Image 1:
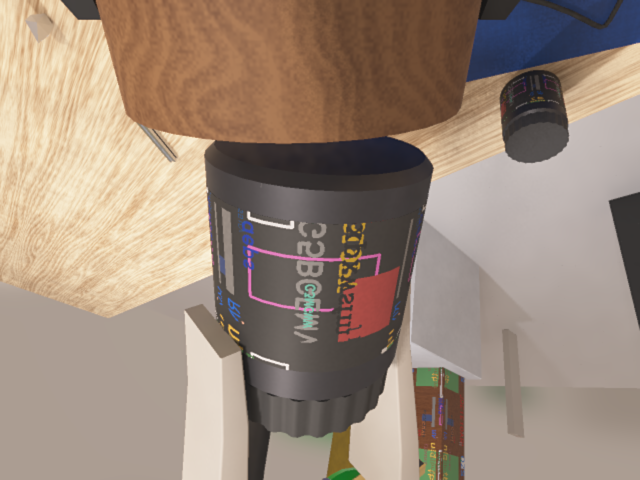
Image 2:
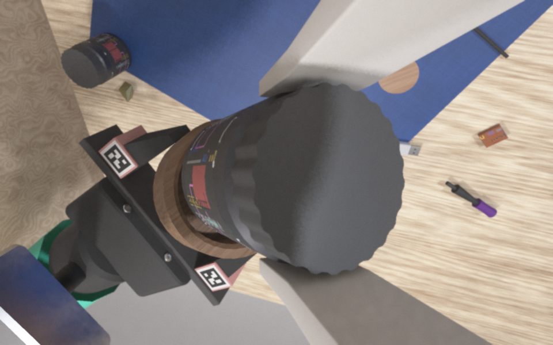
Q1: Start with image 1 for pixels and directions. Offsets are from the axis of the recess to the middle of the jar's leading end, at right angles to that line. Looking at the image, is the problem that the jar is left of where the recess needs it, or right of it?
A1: It's right of it.
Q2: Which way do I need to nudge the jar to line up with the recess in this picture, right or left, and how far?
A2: Left, 4.8 mm
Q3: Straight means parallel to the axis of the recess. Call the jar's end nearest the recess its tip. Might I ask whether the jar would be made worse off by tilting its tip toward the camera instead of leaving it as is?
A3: No
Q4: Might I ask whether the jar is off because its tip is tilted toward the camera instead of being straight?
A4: No
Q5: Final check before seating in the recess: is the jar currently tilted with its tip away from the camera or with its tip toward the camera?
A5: It is tilted with its tip 5° away from the camera.
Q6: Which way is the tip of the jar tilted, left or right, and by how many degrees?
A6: Right, 4 degrees
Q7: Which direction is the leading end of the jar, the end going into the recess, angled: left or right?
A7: right
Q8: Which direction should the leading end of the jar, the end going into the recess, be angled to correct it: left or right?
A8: left
